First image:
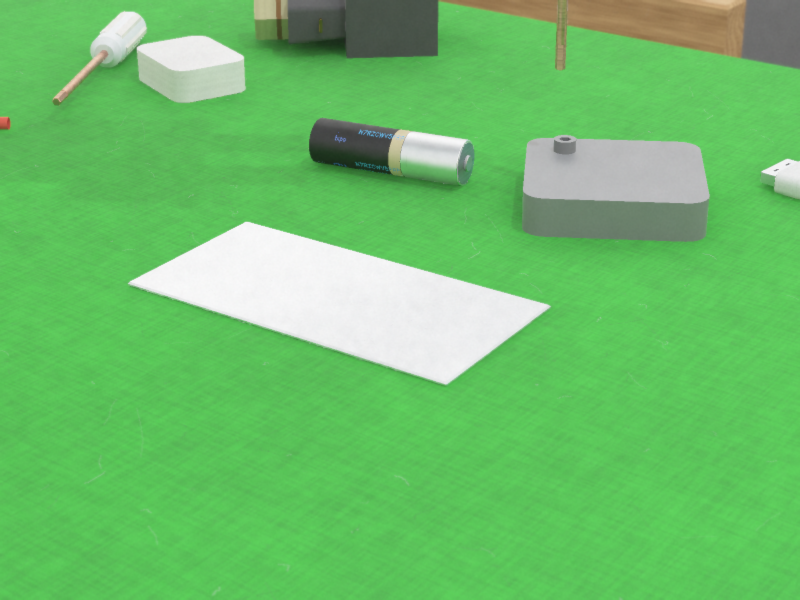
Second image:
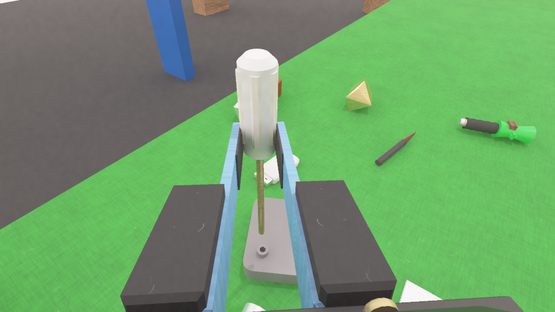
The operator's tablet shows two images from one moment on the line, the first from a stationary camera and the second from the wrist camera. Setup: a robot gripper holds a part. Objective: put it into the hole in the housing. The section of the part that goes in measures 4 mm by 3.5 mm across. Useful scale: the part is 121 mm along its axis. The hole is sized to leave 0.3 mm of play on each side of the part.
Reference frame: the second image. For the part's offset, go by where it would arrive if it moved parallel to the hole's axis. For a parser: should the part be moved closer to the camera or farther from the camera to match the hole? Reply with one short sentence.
It should be moved farther from the camera.
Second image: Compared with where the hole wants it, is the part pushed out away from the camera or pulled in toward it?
Pulled in
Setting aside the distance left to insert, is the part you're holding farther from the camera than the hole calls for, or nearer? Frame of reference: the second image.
Nearer
